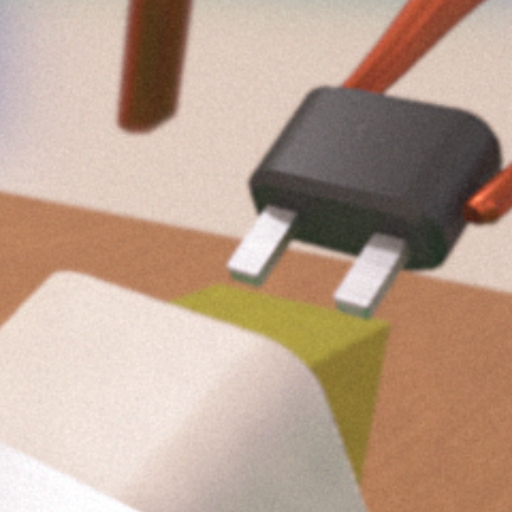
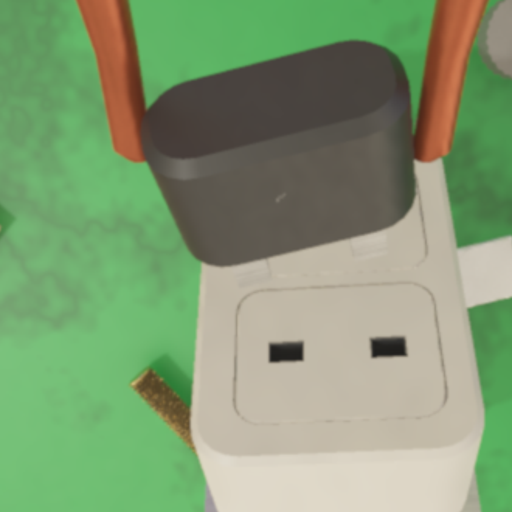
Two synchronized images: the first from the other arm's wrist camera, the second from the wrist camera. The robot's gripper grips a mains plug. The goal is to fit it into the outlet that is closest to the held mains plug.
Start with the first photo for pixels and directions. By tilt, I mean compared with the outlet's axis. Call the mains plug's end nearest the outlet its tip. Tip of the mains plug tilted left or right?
Right
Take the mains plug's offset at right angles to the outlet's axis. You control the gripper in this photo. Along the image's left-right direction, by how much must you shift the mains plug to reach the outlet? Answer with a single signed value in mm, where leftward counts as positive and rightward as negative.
-3 mm
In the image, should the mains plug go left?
No
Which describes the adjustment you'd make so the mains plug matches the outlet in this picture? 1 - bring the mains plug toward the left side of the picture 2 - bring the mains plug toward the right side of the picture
2
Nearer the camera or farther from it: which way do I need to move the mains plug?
Nearer the camera.
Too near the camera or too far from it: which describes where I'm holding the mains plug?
Too far from it.
